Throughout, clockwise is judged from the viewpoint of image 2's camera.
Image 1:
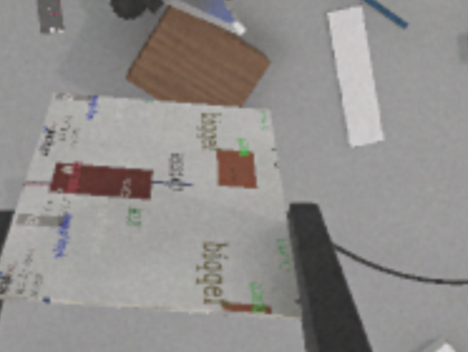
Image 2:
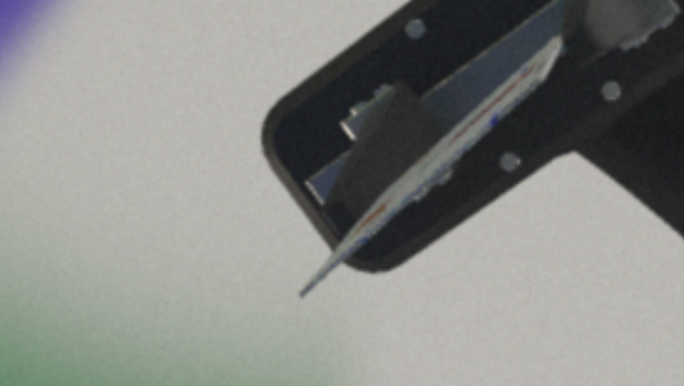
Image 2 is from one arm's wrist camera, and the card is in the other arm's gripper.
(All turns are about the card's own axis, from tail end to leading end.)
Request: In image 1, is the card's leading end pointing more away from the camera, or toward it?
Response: Away
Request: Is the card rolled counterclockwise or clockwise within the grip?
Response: Counterclockwise
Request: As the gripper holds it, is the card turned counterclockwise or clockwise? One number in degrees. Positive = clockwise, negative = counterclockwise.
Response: -7
